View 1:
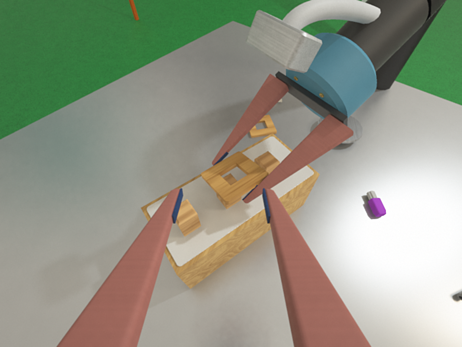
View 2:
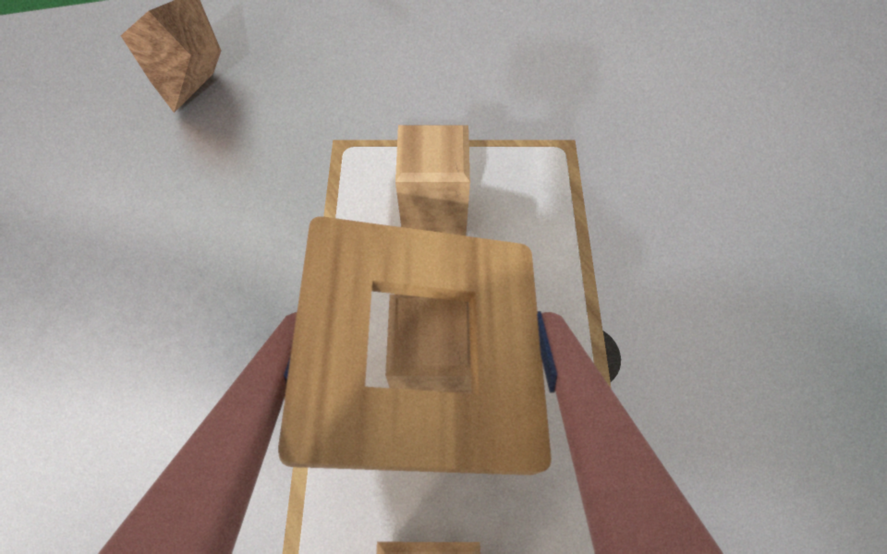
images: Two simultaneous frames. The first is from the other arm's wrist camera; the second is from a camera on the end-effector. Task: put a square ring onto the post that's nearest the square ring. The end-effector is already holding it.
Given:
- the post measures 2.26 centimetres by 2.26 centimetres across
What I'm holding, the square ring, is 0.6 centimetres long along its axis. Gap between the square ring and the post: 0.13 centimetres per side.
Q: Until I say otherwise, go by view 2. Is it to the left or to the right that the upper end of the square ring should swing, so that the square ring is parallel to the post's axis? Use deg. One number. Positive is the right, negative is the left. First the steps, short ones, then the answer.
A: Bottom at x=419, y=344
10 mm back along its center line: x=428, y=328
If it were straight, that would be at x=417, y=329
The difference has a component of 11.3 px to the right
At about 4.57 px/mm, that's 11.3 / 4.57 = 2.5 mm
Its upper end leans asin(2.5 / 10) = 14° that way, so its bottom points to the left
Answer: -14
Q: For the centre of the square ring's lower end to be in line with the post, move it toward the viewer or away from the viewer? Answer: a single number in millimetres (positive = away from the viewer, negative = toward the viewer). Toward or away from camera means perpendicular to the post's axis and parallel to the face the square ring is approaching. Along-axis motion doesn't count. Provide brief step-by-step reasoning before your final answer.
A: View 2: bottom at x=419, y=344, post at x=430, y=330
View 1: bottom at x=234, y=177, post at x=228, y=183
Let g be the gap along the axis, d the offset away from view 2's camera, and s the offset to the right in view 2
s ≈ -3.1 mm
In view 2 it looks -3.1 mm out along the axis: 0.36 g + 0.93 d + 0.03 s = -3.1
In view 1 it looks 6.5 mm out along the axis: 0.54 g - 0.53 d + 0.66 s = 6.5
Solving: g = 9.2 mm, d = -6.8 mm
Answer: 6.8
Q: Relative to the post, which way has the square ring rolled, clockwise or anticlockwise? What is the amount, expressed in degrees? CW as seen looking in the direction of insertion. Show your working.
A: Across its bottom, its midline runs from x=295, y=333 to x=531, y=354
Matched to the post, that would run from x=295, y=333 to x=531, y=354
So it's rolled about 0°
Answer: 0°
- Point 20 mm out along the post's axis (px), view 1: x=227, y=173
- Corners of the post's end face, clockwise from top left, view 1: x=217, y=181, x=230, y=174, x=239, y=184, x=226, y=192
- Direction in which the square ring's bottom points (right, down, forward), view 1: [0.17, 0.71, 0.68]
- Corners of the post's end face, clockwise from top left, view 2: x=396, y=297, x=466, y=297, x=467, y=365, x=393, y=365
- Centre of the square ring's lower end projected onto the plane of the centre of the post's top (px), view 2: x=420, y=356
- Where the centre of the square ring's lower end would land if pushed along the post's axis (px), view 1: x=234, y=181
